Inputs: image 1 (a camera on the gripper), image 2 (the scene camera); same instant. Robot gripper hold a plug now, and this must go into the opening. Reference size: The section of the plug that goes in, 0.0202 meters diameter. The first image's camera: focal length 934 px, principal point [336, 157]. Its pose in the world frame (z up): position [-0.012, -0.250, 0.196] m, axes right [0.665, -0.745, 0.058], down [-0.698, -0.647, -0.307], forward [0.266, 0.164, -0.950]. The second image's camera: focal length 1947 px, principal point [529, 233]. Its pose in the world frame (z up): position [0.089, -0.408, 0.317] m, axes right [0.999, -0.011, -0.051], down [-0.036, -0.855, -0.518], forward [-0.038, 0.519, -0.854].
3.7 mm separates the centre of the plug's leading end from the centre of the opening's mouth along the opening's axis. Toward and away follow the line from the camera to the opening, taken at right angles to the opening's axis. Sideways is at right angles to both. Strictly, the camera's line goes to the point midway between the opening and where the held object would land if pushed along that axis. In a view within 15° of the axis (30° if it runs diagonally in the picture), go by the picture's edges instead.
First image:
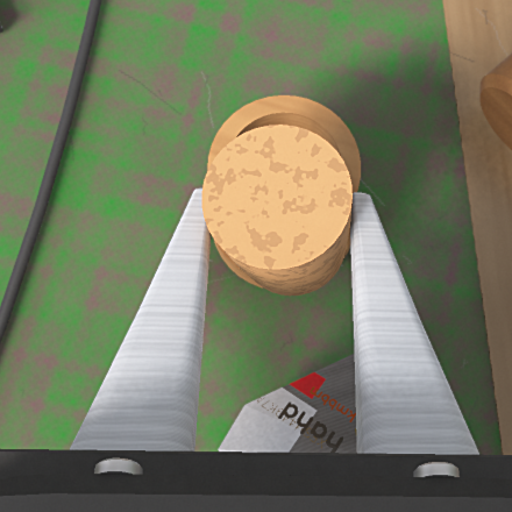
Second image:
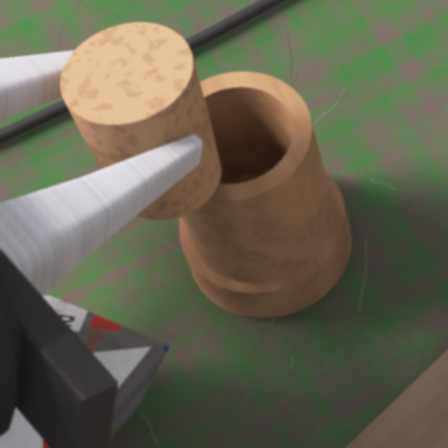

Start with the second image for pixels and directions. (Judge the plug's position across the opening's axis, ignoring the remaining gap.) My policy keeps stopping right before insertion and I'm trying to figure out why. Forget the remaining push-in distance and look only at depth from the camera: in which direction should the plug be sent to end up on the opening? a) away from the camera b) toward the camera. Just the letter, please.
a

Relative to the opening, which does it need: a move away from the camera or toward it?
away

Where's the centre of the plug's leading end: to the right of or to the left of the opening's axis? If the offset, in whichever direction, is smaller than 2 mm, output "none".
Left

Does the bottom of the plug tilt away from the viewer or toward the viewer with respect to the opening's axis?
Toward

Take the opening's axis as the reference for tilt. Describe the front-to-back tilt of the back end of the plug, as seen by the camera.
Leaning away from the camera

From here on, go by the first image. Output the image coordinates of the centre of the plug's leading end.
[292, 242]

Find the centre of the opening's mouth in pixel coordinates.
[284, 166]

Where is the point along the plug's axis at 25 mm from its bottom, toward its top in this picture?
[278, 200]

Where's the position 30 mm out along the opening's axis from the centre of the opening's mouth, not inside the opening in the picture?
[285, 105]

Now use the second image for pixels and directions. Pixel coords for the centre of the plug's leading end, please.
[168, 178]

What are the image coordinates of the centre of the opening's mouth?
[234, 134]

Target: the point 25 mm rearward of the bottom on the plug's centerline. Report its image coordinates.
[130, 82]

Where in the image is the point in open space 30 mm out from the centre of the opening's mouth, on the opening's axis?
[200, 30]

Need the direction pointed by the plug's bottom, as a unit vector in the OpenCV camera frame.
[0.10, 0.59, 0.80]

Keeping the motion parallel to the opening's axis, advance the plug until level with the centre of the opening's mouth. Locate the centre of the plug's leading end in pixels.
[173, 189]

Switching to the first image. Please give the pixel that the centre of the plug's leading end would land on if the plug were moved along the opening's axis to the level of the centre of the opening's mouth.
[292, 247]

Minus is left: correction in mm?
-1.6 mm

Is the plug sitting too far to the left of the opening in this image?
No

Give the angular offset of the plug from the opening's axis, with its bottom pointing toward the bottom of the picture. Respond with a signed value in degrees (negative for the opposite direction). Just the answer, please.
2

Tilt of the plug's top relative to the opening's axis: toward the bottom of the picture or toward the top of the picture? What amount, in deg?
Up, 2°
